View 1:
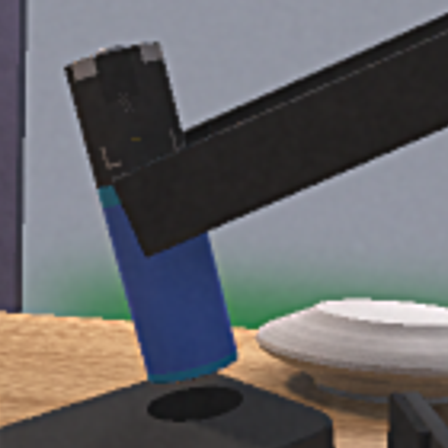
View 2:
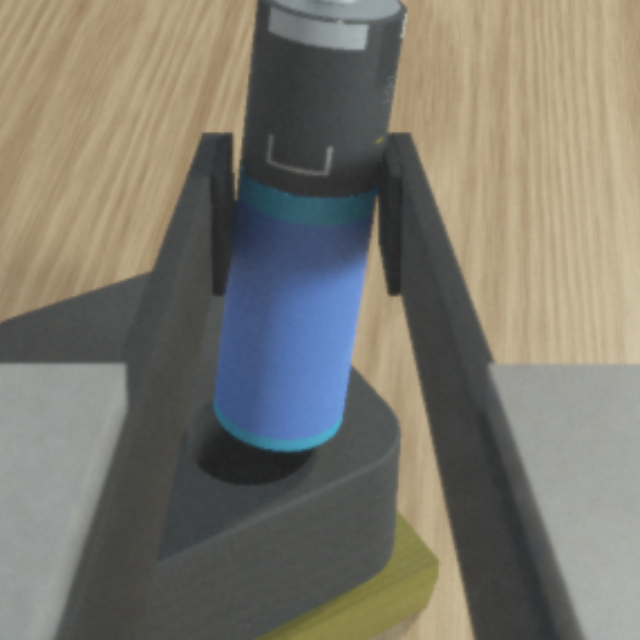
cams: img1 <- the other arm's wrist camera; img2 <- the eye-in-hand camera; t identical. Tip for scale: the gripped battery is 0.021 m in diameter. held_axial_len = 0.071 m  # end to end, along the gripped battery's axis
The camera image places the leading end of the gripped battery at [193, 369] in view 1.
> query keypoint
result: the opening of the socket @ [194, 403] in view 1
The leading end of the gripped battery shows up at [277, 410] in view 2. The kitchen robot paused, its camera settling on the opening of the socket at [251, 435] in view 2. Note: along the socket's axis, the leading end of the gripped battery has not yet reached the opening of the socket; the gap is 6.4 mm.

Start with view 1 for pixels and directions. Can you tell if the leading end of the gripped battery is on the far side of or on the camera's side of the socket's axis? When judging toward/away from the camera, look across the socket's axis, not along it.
far side

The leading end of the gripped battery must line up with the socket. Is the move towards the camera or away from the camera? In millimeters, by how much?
towards, 4.4 mm

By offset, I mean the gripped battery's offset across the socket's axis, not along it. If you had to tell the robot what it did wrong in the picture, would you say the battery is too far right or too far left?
I'd say it's too far right.

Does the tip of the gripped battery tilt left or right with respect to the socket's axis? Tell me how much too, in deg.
right, 7°

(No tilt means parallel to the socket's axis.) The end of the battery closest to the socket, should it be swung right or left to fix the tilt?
It should be swung left.

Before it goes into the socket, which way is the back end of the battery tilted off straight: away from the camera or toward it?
The back end is tilted 7° away from the camera.

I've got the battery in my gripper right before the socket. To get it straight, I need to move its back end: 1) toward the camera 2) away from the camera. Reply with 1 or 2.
1
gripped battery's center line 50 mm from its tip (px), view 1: [136, 148]
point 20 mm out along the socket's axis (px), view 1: [183, 317]
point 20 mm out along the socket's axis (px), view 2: [249, 342]
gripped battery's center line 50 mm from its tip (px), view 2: [315, 129]
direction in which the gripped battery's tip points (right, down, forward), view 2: [-0.12, 0.92, 0.38]
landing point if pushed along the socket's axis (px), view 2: [278, 438]
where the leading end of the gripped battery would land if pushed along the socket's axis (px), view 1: [197, 396]

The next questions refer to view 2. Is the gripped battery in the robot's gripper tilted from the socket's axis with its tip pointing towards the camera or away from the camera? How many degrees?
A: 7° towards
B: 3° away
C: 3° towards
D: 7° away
A

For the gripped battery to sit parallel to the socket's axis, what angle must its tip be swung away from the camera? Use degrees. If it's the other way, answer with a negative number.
+7
